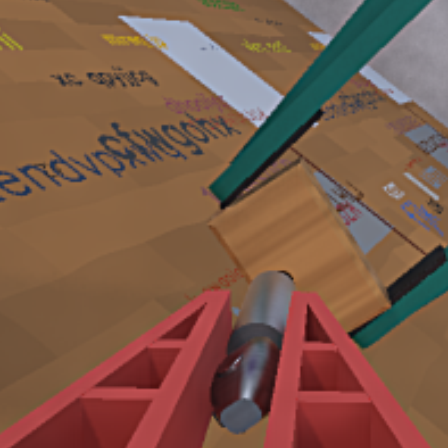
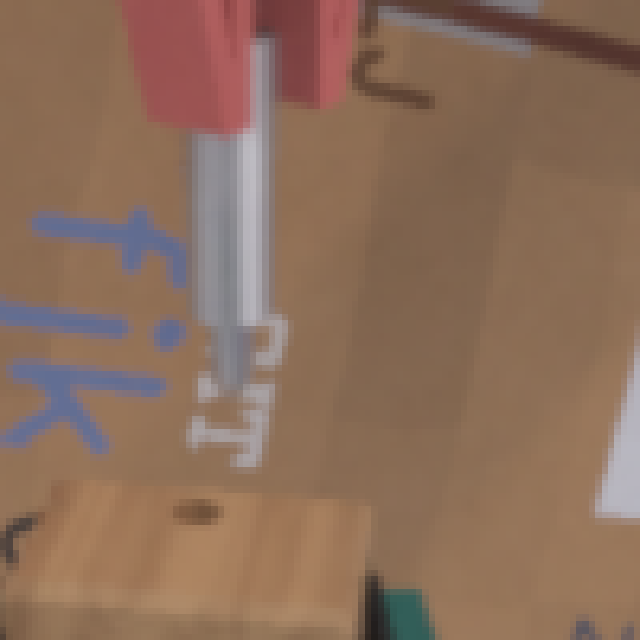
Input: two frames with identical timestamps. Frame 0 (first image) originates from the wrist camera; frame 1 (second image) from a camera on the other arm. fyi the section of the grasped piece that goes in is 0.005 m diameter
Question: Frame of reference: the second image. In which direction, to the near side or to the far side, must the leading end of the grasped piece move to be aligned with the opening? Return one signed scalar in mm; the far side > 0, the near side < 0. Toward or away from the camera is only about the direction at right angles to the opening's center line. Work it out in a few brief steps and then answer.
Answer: The second image: tip at (230, 395), opening at (196, 512)
The first image: tip at (276, 280), opening at (281, 282)
Let g be the gap along the axis, d the offset away from the second image's camera, and s the offset to the right in the second image
s ≈ 3.9 mm
In the second image it looks 12.5 mm out along the axis: 0.85 g + 0.52 d - 0.01 s = 12.5
In the first image it looks -0.3 mm out along the axis: 0.28 g + 0.79 d - 0.54 s = -0.3
Solving: g = 17.1 mm, d = -3.8 mm
Final answer: 3.8

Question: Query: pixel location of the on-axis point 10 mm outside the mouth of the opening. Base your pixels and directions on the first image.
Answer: (278, 295)

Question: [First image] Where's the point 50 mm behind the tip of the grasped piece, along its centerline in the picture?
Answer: (250, 381)

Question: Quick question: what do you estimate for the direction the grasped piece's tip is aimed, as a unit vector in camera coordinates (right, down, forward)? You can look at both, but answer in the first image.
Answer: [0.00, -0.33, 0.94]

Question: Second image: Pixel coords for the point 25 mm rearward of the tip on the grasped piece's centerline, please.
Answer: (229, 172)

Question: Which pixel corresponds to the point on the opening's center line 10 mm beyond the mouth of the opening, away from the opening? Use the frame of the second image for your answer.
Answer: (195, 436)

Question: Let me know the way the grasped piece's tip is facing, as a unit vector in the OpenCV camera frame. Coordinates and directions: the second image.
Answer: [0.02, 0.83, 0.56]

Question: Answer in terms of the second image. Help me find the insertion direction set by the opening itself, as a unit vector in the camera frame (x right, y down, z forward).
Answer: [0.02, 0.83, 0.56]

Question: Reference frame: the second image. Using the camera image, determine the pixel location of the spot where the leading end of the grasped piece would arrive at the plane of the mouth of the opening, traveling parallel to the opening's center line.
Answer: (231, 530)

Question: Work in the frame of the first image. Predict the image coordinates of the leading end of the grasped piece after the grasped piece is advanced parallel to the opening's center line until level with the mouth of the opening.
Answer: (281, 259)

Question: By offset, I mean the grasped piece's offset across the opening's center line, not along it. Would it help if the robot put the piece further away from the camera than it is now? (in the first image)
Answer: Yes

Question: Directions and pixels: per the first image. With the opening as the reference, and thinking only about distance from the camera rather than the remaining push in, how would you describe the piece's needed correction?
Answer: Further from the camera
